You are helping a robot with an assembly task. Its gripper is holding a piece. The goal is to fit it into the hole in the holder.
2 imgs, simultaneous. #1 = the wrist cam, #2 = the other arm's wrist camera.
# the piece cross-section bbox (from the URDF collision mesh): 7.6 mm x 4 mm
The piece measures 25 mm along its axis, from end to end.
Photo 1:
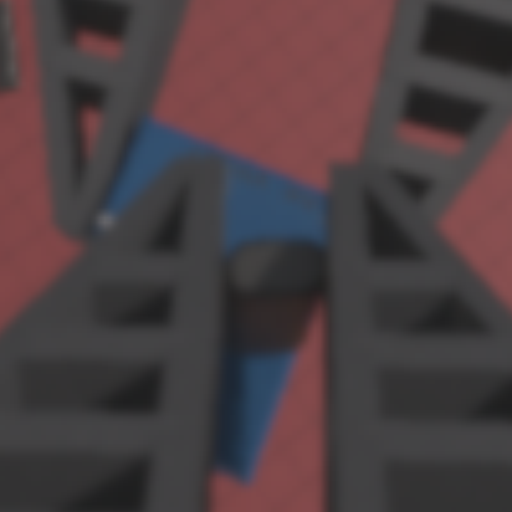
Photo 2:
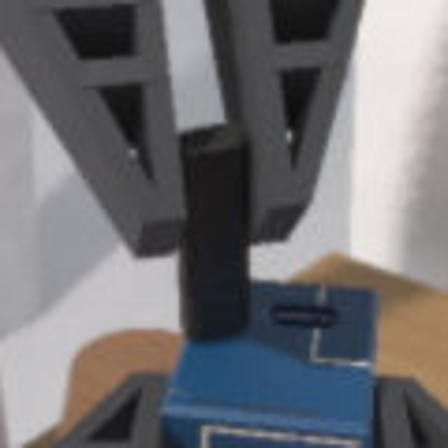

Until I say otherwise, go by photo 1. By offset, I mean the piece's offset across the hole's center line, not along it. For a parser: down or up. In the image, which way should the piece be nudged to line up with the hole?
down

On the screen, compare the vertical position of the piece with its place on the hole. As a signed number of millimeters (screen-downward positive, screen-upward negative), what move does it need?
+1.1 mm

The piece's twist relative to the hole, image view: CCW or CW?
CCW

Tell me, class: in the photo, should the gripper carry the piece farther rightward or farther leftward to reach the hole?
It should carry it farther leftward.

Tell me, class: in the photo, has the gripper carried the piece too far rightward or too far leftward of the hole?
It has carried it too far rightward.

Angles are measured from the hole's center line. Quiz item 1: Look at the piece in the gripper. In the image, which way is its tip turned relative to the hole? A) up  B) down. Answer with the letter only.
B
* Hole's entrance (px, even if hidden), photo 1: x=147, y=345
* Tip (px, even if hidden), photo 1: x=264, y=330
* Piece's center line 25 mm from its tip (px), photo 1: x=277, y=266
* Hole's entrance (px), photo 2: x=302, y=313
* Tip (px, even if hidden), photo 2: x=215, y=327
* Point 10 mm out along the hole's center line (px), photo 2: x=304, y=234
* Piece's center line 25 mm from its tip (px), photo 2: x=210, y=134
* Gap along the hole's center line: 0.7 mm
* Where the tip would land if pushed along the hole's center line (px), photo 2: x=215, y=332
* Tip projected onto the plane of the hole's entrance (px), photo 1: x=265, y=330
